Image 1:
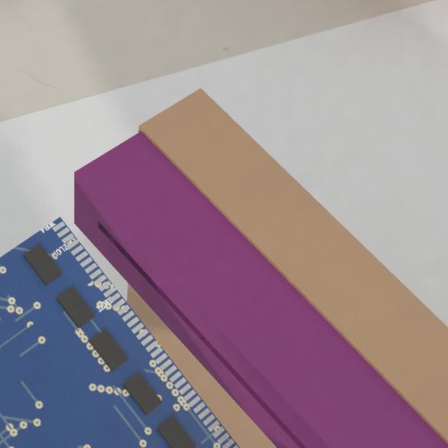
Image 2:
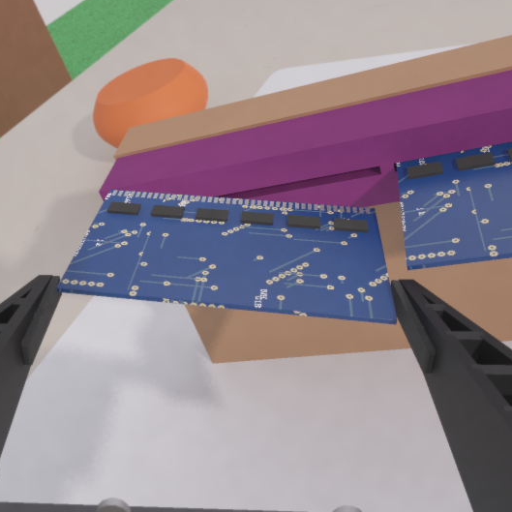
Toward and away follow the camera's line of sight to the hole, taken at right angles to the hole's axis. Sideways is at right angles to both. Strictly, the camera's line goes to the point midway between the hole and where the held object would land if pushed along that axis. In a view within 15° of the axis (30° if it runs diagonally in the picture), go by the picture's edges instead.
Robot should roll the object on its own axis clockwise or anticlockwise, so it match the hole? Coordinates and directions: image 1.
anticlockwise

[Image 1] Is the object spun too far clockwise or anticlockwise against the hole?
clockwise

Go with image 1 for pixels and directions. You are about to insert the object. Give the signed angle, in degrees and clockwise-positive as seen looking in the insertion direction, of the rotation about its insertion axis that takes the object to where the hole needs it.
-18.8°

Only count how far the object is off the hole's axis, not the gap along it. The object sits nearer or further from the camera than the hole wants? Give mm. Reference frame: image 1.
Nearer, 6.1 mm.

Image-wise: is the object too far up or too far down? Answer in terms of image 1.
Too far up

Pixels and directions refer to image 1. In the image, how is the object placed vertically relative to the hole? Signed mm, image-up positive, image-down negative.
+2.6 mm

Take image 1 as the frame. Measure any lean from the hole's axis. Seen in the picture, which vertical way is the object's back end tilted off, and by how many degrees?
Down, 2.8°

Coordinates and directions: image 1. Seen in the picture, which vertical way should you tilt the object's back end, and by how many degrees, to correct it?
Up, 2.8°

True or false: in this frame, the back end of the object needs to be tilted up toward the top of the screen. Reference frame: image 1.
True

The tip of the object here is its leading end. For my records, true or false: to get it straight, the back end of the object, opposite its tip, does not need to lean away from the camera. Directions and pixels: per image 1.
False

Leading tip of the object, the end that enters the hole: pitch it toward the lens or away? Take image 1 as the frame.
Toward the lens

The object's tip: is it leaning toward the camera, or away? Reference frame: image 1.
away
